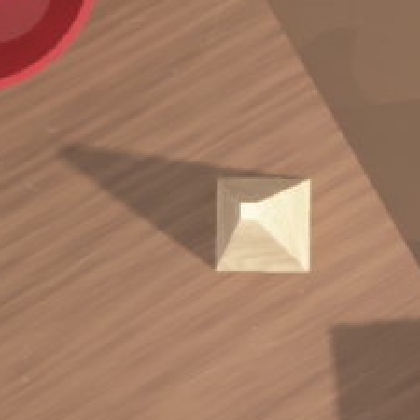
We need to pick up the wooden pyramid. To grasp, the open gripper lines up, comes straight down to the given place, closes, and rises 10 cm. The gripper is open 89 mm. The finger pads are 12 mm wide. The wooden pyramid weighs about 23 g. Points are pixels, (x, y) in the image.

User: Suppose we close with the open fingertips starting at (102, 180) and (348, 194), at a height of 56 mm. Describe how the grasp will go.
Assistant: It's held firmly, and lifts cleanly.
